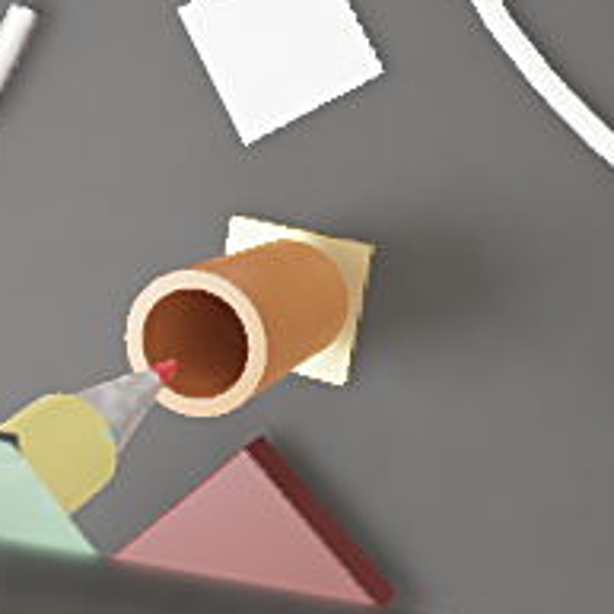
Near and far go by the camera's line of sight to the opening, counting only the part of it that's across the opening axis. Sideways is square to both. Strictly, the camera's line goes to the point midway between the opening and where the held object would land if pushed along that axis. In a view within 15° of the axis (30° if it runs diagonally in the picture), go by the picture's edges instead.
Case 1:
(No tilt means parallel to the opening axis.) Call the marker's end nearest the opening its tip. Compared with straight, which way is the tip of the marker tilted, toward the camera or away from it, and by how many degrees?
Toward the camera, 9°
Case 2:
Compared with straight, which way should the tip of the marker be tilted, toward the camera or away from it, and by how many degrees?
Away from the camera, 9°
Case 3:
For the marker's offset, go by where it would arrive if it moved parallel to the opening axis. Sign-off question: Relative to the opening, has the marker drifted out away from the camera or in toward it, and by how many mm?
In toward the camera, 4 mm
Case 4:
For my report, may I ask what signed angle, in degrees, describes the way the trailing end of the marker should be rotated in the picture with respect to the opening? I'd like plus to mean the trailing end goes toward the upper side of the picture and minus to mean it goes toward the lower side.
+6°
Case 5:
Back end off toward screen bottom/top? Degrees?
Toward screen bottom, 6°
